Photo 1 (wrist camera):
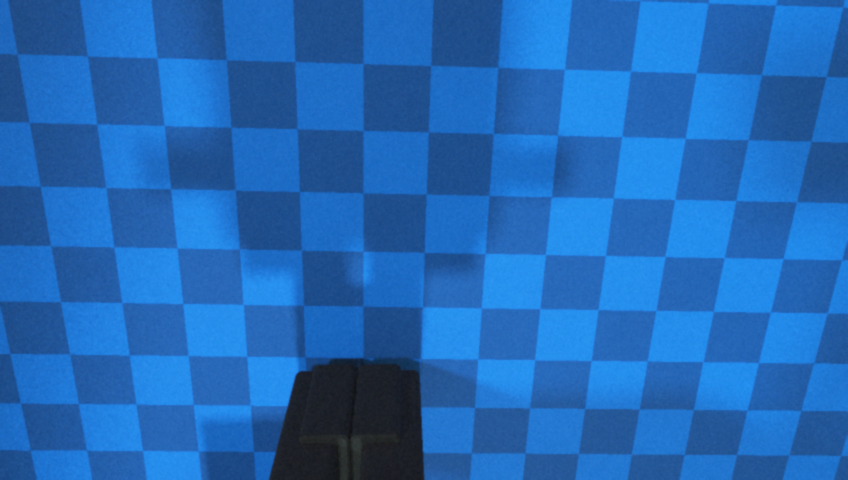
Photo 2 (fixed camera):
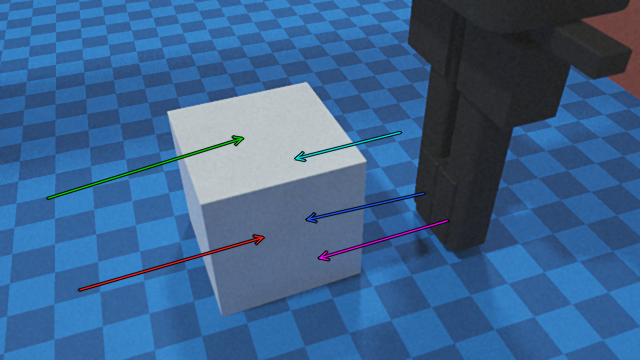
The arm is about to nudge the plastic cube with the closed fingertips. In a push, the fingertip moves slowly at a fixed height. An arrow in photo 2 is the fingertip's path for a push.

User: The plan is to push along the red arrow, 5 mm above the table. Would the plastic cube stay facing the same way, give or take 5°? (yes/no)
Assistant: yes
